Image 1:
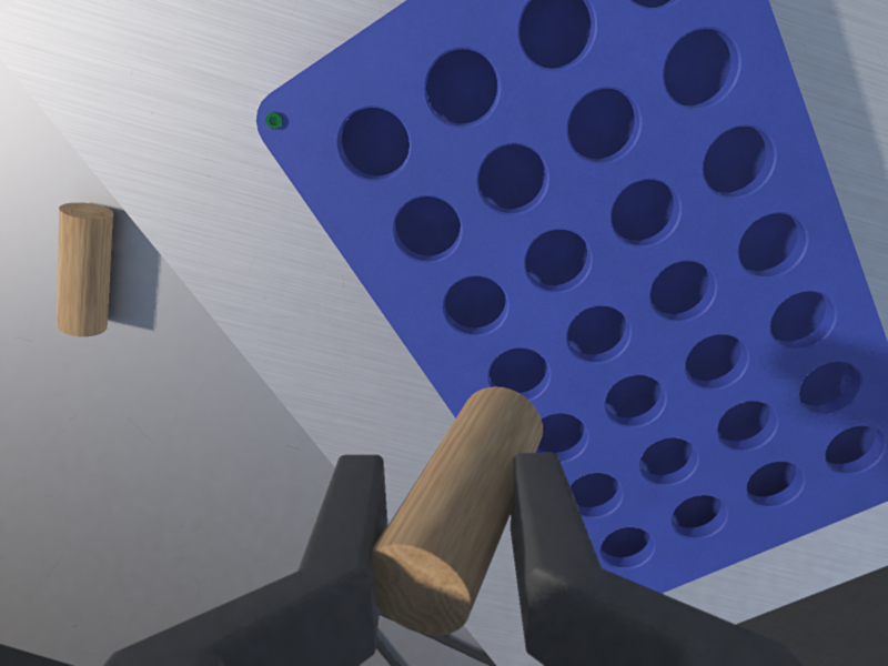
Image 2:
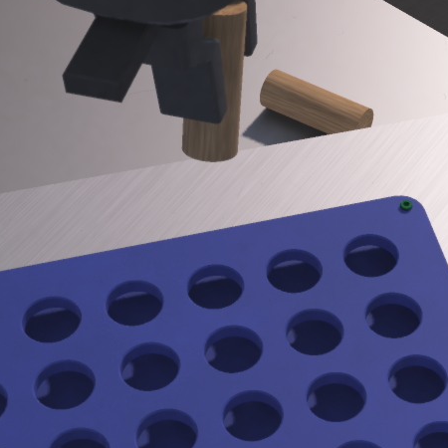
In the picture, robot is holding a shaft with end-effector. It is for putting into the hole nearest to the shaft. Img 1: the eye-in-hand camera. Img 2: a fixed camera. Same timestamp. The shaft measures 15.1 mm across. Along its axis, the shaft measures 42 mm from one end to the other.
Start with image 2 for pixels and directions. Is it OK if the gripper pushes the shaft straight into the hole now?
No. Swing the shaft's back end 7° to the left and 19° toward the viewer, pivoting on its tip. Shift the shaft 1.9 mm to the left and 2.9 mm away from the viewer. Then slide it straight in.
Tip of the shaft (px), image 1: (502, 423)
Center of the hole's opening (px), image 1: (475, 306)
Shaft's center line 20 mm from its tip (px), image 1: (467, 489)
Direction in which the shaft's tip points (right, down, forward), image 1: [0.34, -0.41, 0.85]
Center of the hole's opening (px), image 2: (214, 286)
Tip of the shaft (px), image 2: (209, 149)
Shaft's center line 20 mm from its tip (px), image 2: (213, 81)
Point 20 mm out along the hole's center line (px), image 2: (211, 243)
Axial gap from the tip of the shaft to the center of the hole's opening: 61.8 mm
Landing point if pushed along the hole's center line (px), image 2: (221, 293)
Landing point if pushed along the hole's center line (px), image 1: (483, 297)
